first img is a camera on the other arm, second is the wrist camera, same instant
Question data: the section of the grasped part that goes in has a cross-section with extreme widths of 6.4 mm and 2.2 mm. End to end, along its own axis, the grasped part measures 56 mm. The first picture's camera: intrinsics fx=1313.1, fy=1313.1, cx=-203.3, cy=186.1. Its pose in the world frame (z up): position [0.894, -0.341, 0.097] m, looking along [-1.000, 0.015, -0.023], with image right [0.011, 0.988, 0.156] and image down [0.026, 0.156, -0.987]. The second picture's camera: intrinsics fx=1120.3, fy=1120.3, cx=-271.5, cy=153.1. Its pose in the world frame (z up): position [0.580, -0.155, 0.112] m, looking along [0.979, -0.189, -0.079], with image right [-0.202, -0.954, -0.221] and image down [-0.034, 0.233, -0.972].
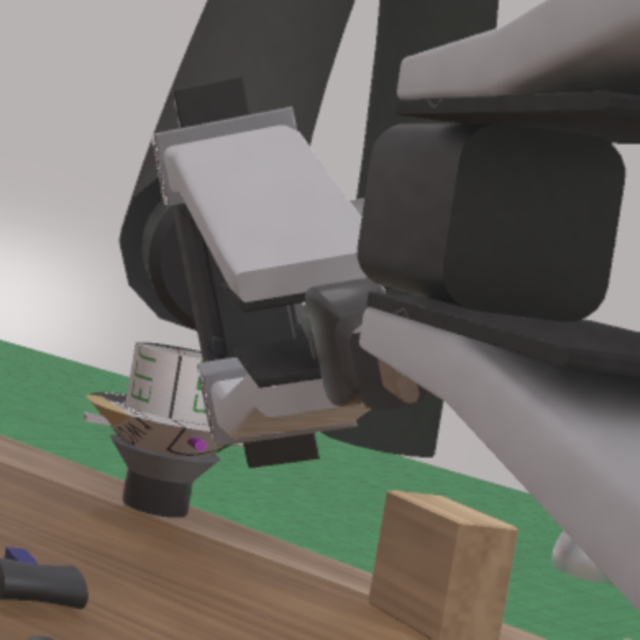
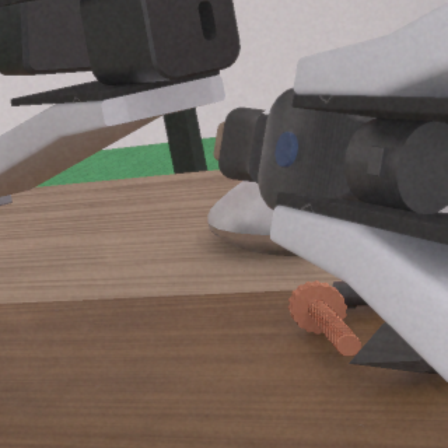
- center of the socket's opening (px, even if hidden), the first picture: (410, 213)
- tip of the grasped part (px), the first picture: (406, 377)
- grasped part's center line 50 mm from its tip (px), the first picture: (333, 327)
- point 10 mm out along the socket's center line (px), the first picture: (370, 208)
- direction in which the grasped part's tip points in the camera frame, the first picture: [-0.22, 0.01, -0.97]
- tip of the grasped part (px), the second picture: (222, 141)
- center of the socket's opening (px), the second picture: (207, 20)
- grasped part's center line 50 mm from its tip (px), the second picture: (398, 163)
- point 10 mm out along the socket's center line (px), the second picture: (247, 13)
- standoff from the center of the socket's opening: 5.6 mm
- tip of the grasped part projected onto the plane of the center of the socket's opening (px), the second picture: (200, 141)
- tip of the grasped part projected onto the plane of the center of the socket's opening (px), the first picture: (429, 386)
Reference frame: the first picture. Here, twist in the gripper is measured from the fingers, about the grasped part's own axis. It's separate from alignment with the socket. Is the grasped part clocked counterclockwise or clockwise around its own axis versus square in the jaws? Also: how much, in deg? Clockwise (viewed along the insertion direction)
0°
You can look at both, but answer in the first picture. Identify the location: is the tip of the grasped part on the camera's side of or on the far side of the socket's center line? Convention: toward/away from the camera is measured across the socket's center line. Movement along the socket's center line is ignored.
far side
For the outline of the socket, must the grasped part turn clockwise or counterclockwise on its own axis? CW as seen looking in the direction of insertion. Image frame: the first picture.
counterclockwise
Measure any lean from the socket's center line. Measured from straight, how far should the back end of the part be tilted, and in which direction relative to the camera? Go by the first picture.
13°, toward the camera
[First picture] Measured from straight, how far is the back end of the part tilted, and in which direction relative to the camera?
13°, away from the camera
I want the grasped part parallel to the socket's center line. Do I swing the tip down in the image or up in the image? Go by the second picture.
down
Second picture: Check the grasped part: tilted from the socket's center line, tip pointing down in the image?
no
